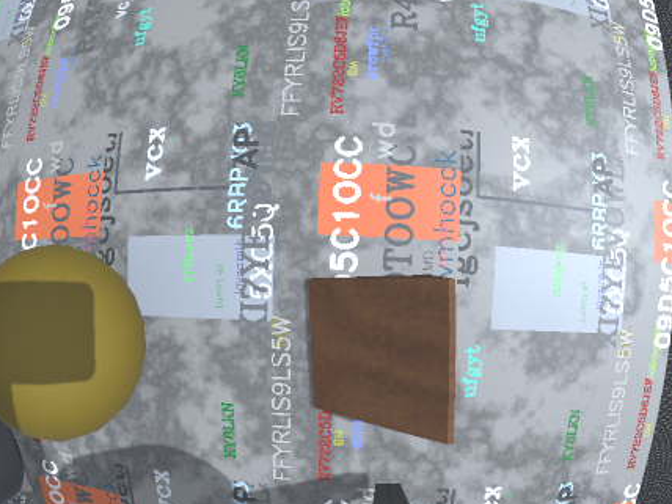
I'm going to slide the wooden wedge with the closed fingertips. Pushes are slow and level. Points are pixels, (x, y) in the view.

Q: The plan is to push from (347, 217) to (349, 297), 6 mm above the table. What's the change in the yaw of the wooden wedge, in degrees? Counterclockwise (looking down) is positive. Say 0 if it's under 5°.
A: 9
